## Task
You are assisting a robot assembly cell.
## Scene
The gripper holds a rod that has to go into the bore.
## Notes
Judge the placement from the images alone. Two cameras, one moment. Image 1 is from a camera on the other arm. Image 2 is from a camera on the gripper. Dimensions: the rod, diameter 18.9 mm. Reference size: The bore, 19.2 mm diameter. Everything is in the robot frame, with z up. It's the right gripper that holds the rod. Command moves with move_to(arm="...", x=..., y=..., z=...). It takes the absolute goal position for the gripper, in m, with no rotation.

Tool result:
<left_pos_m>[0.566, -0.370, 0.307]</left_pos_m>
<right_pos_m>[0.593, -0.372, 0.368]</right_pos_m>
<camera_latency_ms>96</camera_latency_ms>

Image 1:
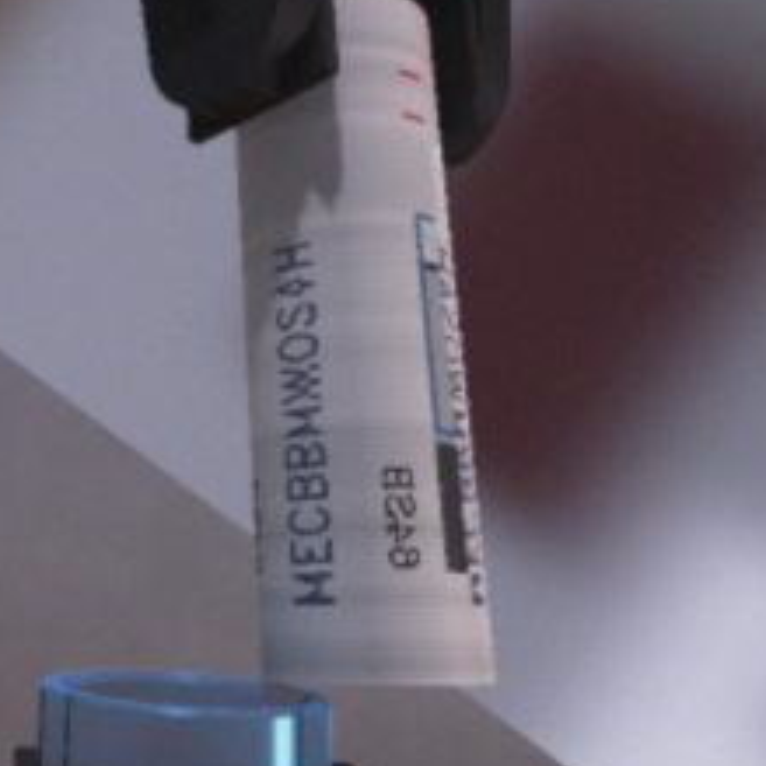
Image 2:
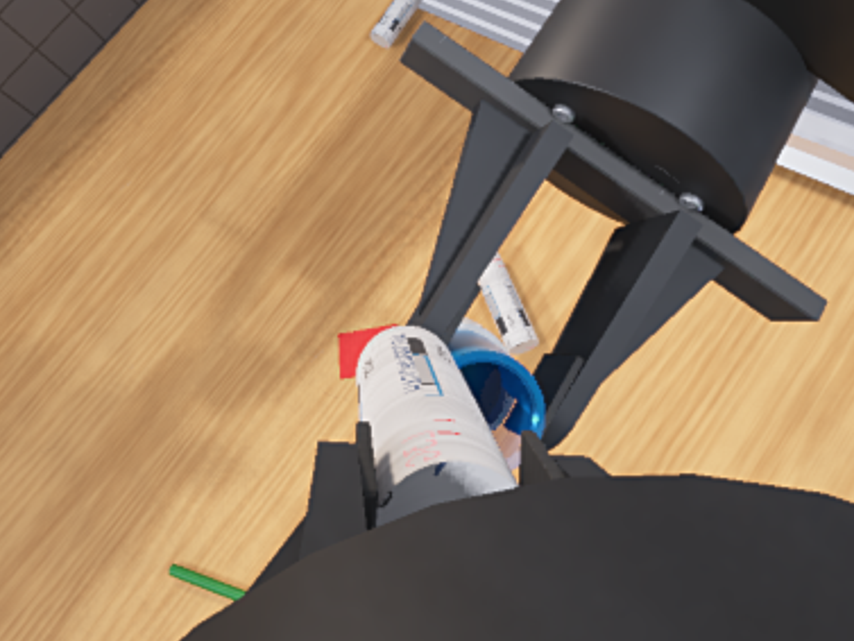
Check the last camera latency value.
96 ms
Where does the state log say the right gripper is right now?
[0.593, -0.372, 0.368]
